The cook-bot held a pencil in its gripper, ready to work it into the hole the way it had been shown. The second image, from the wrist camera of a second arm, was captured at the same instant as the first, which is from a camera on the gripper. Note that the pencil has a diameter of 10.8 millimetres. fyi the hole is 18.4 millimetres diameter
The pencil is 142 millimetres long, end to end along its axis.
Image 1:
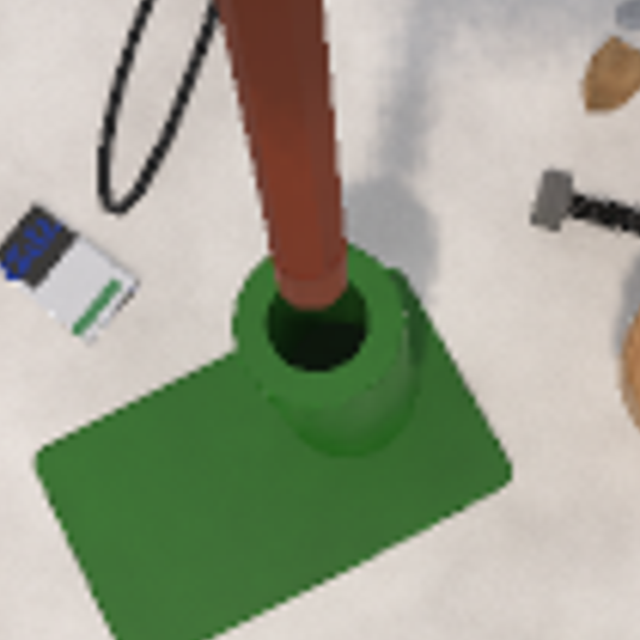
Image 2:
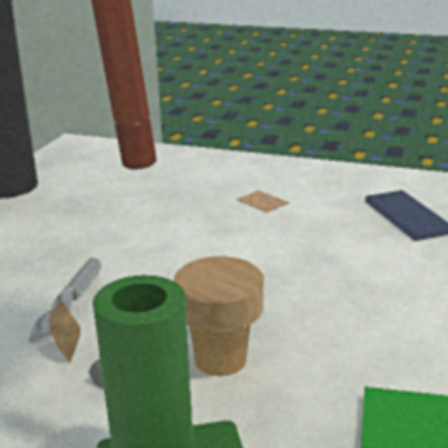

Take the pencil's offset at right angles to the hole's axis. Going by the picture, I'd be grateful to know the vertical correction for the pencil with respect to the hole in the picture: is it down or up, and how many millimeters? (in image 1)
Up, 3 mm
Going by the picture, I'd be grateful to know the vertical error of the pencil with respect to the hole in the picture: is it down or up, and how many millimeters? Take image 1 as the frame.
Down, 3 mm
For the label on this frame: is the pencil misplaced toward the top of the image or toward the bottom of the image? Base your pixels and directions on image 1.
Bottom
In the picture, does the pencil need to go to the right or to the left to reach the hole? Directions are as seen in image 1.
It needs to go to the left.
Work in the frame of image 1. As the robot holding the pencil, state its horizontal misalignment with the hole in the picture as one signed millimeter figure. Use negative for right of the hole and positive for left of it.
-3 mm
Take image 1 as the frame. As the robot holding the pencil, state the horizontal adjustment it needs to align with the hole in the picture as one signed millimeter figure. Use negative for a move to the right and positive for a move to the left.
+3 mm
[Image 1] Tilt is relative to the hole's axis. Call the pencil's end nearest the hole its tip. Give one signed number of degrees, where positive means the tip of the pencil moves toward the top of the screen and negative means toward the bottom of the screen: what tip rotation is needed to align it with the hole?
7
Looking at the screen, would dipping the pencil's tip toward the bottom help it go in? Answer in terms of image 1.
No
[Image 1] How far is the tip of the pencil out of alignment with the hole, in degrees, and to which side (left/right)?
3 degrees, left
